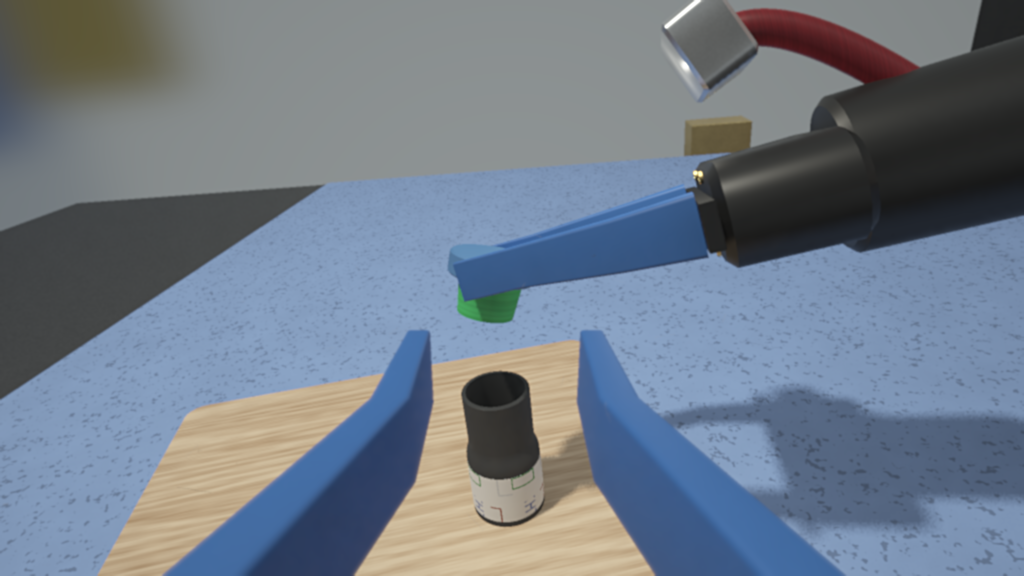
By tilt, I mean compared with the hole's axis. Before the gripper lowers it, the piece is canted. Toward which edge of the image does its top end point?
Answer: Right

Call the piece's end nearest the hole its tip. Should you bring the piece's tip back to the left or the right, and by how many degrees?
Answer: The right, 16°

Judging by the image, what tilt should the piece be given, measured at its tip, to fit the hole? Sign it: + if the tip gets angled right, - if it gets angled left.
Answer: 16°

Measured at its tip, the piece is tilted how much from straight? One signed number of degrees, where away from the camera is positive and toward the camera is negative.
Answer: -8°
